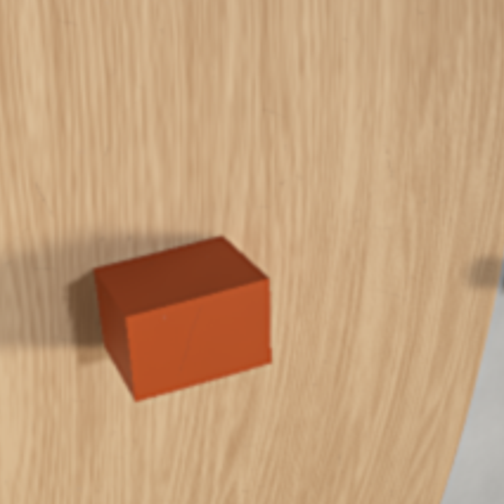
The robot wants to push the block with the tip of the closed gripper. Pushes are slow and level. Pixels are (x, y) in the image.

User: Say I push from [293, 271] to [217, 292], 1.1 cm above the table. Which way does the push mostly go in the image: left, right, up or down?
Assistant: left

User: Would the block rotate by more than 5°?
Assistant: No
